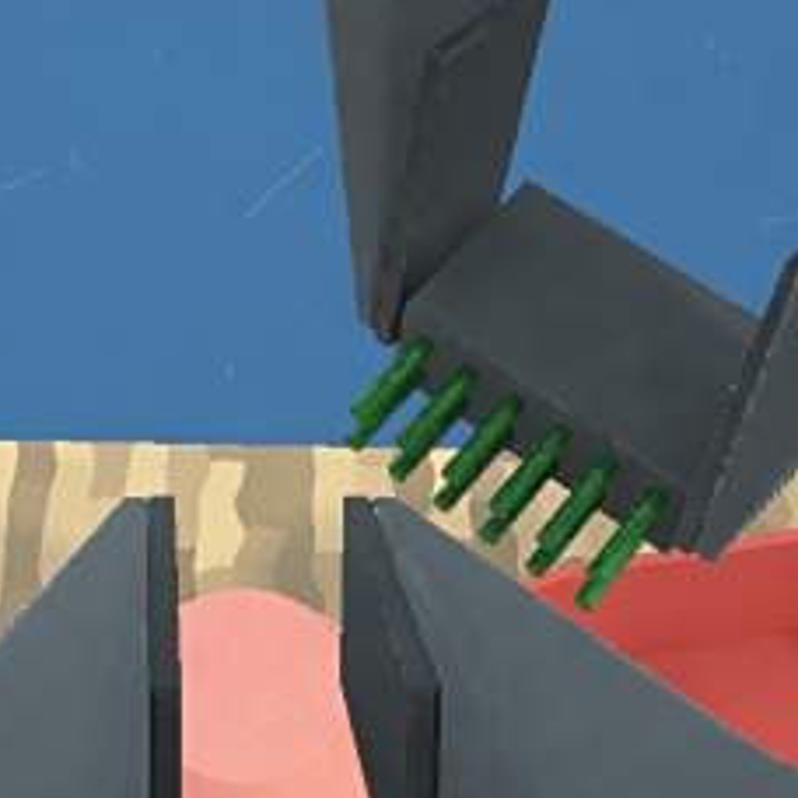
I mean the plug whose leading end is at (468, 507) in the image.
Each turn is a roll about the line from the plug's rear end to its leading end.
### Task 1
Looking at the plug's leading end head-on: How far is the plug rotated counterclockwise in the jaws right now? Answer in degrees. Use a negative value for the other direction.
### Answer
-4

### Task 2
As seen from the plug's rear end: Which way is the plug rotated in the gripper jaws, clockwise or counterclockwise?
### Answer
Counterclockwise

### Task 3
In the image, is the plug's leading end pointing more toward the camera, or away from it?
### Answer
Toward
